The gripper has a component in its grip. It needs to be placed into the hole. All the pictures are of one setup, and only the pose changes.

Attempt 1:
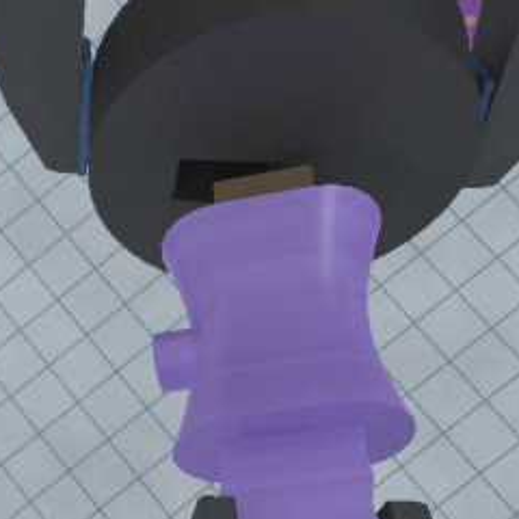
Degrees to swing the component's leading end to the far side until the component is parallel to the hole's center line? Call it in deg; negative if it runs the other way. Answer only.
-1
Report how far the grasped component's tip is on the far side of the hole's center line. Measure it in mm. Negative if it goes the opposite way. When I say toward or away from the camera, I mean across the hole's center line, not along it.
1.7
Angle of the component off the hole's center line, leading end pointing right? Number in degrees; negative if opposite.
-1

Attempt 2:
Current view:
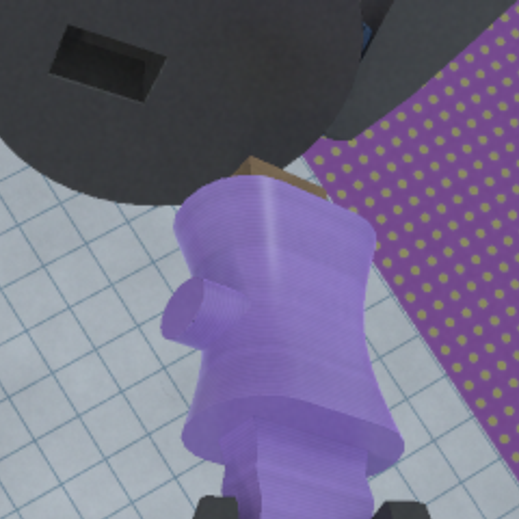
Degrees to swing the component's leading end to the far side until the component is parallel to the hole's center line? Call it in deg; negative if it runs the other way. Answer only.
2
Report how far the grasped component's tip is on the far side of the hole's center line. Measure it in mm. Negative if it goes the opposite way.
13.8
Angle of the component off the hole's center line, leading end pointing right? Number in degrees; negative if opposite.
-2

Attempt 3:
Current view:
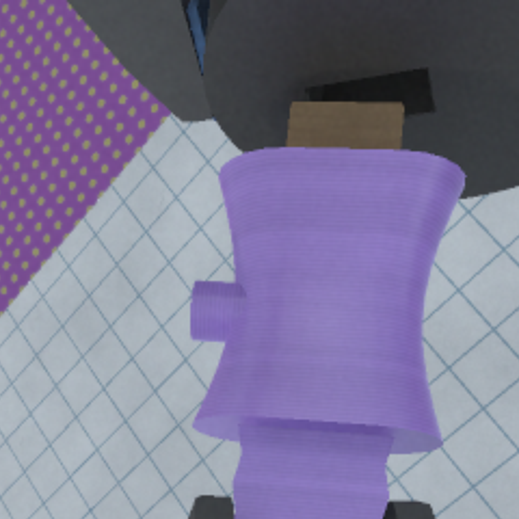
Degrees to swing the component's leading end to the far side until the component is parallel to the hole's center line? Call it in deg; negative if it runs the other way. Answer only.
9
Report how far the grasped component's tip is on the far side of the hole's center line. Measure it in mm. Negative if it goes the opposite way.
1.3
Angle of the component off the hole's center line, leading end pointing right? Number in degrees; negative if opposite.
1

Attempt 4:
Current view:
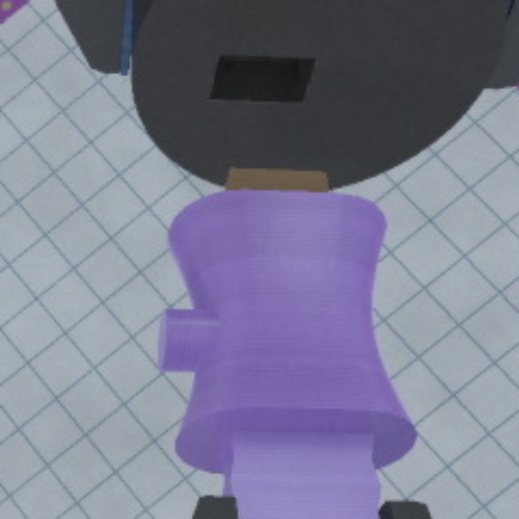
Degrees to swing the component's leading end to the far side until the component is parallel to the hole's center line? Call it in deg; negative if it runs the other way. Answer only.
0
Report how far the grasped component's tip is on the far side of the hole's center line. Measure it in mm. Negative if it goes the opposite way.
0.0
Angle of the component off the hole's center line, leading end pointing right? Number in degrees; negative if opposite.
0

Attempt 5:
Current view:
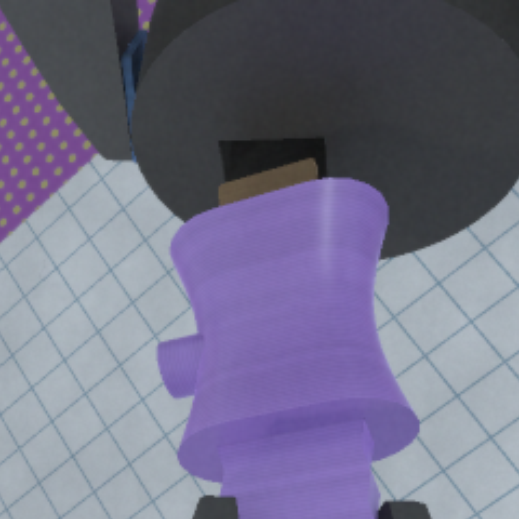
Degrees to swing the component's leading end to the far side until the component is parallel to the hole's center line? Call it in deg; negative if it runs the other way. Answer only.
-3
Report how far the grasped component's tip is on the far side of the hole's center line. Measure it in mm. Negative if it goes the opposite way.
1.6
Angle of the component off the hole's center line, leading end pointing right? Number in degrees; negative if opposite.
-10

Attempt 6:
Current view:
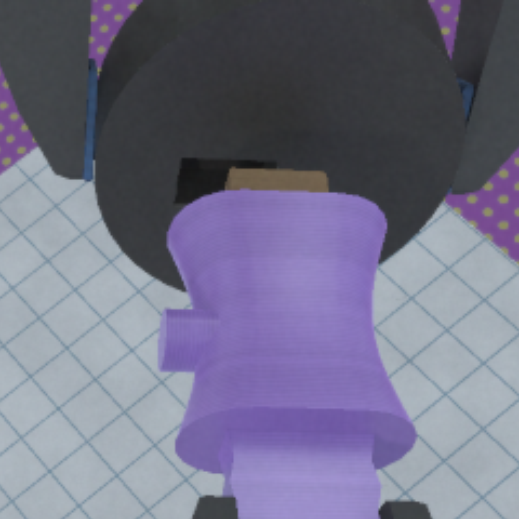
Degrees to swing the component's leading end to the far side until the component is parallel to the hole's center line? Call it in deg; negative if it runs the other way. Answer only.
9
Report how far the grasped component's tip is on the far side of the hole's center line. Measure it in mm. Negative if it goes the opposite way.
-4.0
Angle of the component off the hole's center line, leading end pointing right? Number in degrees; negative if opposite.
2

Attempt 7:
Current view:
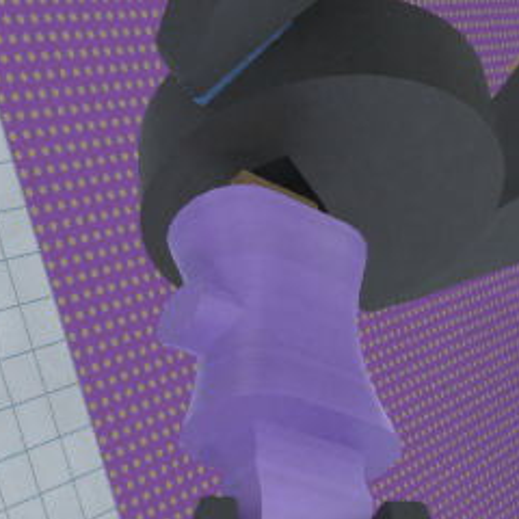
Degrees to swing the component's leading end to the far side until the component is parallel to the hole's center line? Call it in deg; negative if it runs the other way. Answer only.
-3
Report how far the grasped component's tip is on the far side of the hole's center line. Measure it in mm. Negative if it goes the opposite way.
-4.5
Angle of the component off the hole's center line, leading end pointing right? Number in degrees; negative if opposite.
-1

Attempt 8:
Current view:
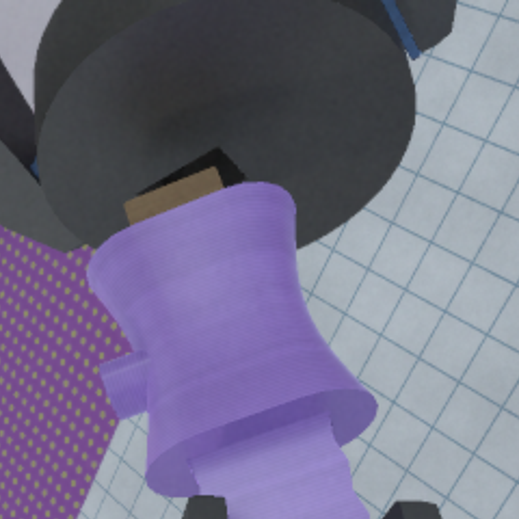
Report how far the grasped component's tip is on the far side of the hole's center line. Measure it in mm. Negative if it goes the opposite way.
-6.1
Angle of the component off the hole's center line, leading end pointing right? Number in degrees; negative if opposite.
-10
